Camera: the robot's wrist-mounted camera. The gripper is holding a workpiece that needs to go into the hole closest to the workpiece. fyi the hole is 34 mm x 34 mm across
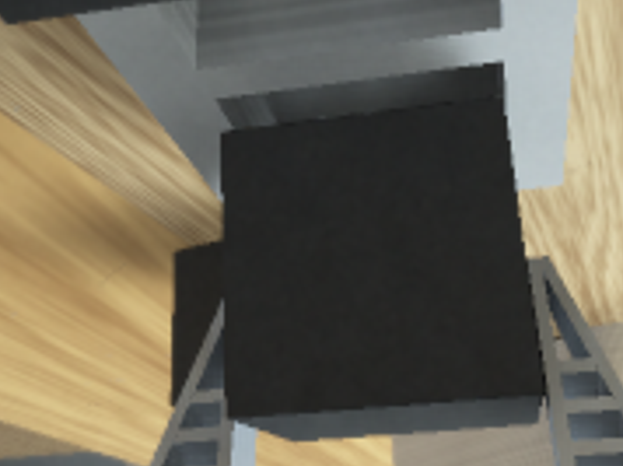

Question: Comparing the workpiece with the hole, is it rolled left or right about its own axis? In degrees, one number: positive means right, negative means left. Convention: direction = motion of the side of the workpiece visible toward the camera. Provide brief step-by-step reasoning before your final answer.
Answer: Across its leading end, its midline runs from (255, 176) to (505, 146)
Matched to the hole, that would run from (255, 176) to (505, 146)
So it's rolled about 0°
=> 0

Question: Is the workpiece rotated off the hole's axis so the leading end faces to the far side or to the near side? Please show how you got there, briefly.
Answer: If it were straight, the workpiece would be seen about 66° from end-on
It's seen about 70° from end-on
Its rear end leans 70 - 66 = 4° to the far side, so its leading end points to the near side
=> Near side

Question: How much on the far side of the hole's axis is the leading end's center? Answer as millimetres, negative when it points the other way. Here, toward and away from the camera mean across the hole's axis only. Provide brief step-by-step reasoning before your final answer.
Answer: Leading end at (378, 161), hole at (376, 141)
Gap along the axis ≈ 3.0 mm
Pushed straight in, it lands at (376, 141)
Its miss has a component of 0.1 px to the far side
Scale that way ≈ 3.23 px/mm
Offset = 0.1 / 3.23 = 0.0 mm
=> 0.0

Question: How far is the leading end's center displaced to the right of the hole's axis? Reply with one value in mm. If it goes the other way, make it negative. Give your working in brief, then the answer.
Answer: Leading end at (378, 161), hole at (376, 141)
Gap along the axis ≈ 3.0 mm
Pushed straight in, it lands at (376, 141)
Its miss has a component of 0.1 px right
Scale that way ≈ 7.61 px/mm
Offset = 0.1 / 7.61 = 0.0 mm
=> 0.0

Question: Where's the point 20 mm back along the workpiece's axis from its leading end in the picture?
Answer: (390, 314)

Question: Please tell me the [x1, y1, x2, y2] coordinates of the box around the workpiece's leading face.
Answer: [220, 95, 507, 212]

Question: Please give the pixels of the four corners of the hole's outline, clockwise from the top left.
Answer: (214, 99), (504, 61), (509, 175), (279, 201)

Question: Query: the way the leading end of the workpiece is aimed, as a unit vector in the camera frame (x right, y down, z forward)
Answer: [-0.05, -0.93, 0.37]

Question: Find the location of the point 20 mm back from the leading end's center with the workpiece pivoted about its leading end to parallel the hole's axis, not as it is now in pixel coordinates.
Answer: (389, 312)

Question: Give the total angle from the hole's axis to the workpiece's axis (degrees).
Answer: 4
